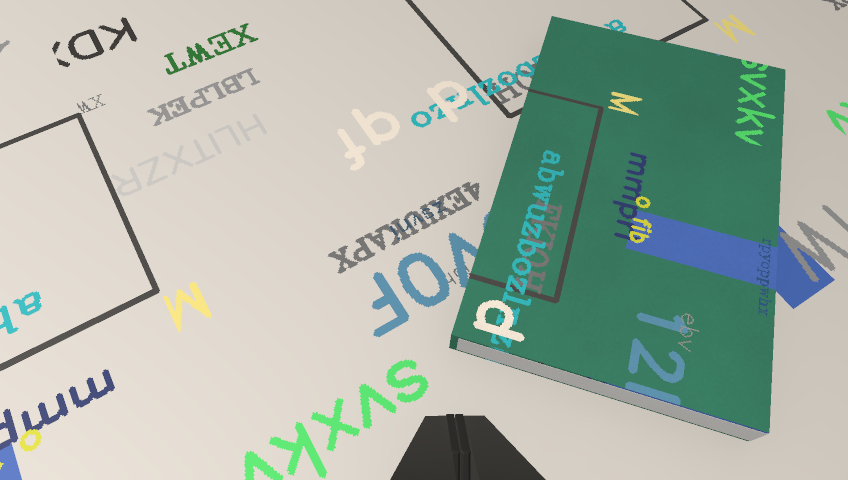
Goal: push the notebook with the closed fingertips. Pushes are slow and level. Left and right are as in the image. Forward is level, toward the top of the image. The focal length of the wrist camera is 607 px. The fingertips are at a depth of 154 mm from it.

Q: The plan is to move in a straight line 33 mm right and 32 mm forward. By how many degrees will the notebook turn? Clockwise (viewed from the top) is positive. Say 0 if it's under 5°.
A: 0

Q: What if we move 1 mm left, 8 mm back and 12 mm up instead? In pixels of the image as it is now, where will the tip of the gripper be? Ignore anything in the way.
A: (454, 452)
